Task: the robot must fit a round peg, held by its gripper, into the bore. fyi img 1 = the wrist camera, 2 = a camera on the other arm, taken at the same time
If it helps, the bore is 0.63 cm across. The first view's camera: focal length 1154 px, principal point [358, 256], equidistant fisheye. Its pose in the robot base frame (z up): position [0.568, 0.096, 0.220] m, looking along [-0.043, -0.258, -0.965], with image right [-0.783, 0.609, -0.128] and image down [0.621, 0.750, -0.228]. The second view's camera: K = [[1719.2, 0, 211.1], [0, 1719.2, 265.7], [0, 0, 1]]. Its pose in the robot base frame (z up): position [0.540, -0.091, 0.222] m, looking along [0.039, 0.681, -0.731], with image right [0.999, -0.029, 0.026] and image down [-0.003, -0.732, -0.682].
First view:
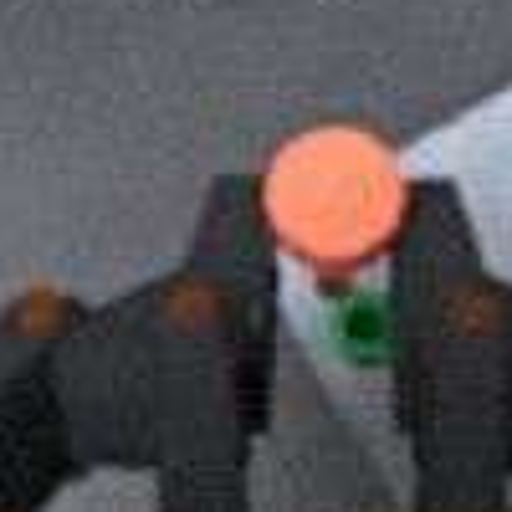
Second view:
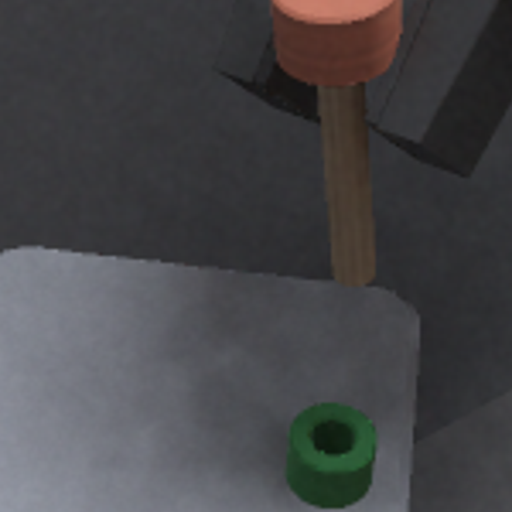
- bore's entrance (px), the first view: [364, 324]
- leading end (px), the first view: [334, 282]
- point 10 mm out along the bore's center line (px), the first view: [356, 313]
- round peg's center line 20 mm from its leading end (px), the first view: [334, 246]
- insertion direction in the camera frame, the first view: [0.13, 0.23, 0.97]
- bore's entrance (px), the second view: [333, 435]
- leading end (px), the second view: [354, 272]
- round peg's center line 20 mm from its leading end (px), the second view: [345, 148]
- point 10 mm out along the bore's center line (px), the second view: [339, 390]
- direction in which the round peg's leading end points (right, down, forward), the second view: [0.11, 0.73, 0.67]
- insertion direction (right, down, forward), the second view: [-0.03, 0.68, 0.73]
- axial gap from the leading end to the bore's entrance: 33.9 mm
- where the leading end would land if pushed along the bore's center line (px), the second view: [333, 436]
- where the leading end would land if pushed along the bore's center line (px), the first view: [364, 323]

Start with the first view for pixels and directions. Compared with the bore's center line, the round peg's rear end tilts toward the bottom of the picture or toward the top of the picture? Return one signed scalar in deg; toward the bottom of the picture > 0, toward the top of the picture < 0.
-1

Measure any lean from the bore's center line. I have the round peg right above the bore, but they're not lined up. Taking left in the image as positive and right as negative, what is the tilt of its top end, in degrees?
-9°

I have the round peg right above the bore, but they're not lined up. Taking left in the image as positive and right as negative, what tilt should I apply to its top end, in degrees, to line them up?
9°

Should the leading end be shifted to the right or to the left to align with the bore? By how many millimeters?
0.0 mm

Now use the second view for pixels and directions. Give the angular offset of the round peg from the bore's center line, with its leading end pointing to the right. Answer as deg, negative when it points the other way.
8
